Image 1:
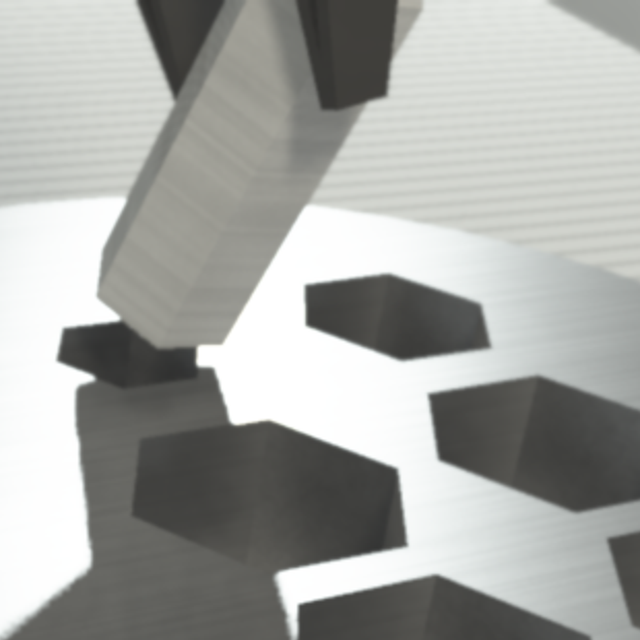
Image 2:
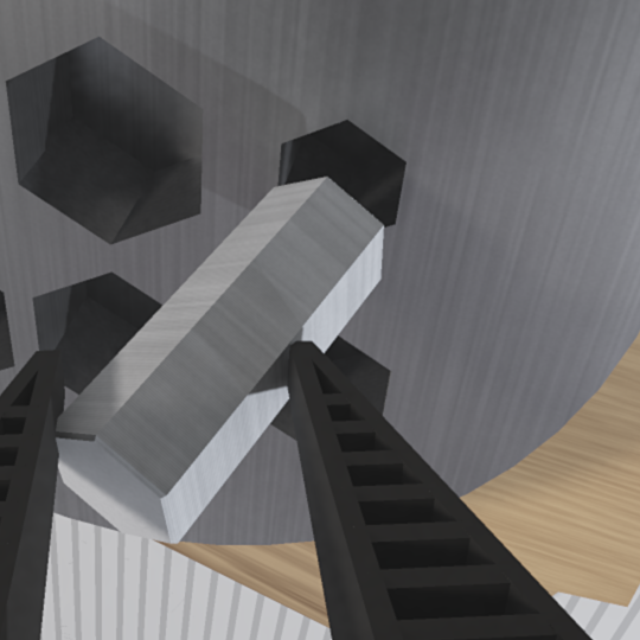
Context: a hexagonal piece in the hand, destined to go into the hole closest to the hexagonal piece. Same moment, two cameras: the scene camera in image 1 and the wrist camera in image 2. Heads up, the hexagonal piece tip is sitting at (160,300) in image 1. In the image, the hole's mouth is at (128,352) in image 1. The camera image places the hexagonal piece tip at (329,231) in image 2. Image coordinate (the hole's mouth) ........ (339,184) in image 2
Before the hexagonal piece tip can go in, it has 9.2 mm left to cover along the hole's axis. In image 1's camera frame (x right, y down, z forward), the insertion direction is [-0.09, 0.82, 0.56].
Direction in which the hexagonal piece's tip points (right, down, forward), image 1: [-0.38, 0.62, 0.69]
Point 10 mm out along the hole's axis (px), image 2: (331,210)
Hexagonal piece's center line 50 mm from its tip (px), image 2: (183,402)
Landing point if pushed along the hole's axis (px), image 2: (336,207)
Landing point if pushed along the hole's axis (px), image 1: (154,348)
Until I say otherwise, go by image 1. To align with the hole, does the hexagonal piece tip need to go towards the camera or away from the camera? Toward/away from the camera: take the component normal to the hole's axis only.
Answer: Towards
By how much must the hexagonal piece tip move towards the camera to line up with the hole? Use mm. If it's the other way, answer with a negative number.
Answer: 2.6
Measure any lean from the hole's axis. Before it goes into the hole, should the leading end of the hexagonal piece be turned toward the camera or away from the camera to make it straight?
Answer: toward
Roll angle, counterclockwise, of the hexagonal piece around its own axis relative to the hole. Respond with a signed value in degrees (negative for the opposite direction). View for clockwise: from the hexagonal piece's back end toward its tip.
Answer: 3
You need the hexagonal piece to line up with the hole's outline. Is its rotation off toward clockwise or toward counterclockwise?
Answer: It's off toward counterclockwise.
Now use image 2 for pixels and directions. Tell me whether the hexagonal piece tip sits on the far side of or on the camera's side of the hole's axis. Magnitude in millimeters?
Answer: Far side, 5.2 mm
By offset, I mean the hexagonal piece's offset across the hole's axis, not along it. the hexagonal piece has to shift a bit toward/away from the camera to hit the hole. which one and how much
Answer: toward, 5.2 mm
